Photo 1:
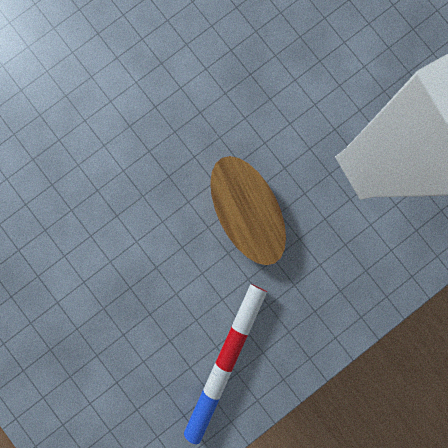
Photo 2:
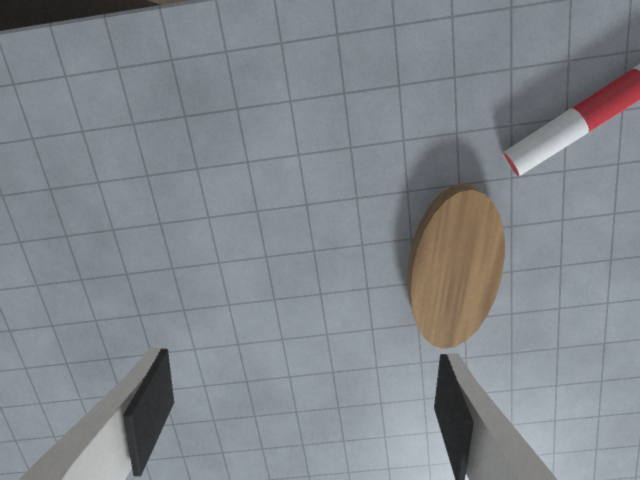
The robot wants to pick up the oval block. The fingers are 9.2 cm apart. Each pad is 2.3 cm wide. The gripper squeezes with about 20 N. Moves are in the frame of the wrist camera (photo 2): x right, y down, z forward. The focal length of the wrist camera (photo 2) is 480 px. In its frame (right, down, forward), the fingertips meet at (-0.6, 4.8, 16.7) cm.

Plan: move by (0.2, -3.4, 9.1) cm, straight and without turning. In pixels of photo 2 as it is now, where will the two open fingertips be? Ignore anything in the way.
(227, 264) and (398, 267)

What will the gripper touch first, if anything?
Nothing
